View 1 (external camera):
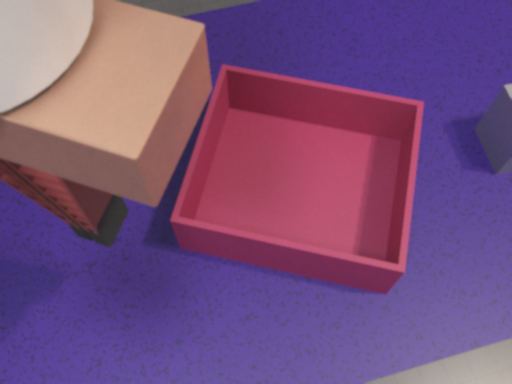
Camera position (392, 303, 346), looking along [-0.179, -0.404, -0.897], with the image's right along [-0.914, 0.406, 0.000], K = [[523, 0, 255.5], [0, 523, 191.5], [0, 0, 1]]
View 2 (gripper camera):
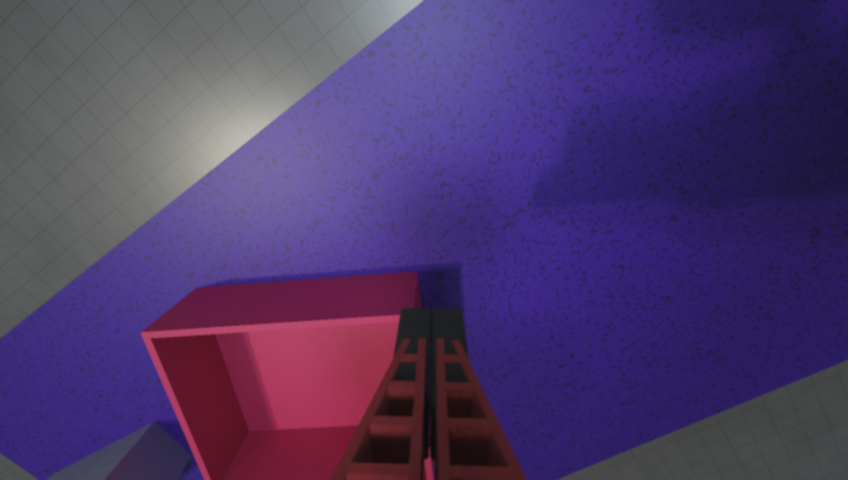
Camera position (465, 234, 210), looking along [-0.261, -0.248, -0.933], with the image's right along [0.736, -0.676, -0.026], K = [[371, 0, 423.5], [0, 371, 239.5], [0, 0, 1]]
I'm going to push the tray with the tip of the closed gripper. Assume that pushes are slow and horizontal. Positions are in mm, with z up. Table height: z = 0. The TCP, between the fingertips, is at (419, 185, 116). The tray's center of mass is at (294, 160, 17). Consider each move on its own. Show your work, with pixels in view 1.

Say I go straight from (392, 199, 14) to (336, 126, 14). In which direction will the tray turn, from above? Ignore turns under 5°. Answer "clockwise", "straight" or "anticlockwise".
Center of mass: (300, 180)
Path: (192, 286) to (227, 165)
Looking along the push, its line passes 54 mm left of the center of mass.
Pushing on the left turns it clockwise.
Answer: clockwise

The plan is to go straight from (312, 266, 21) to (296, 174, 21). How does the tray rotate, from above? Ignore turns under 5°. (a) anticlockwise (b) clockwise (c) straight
Center of mass: (300, 180)
Path: (350, 327) to (306, 195)
The line of the push goes through the center of mass.
That leaves almost no lever to turn it.
Answer: c
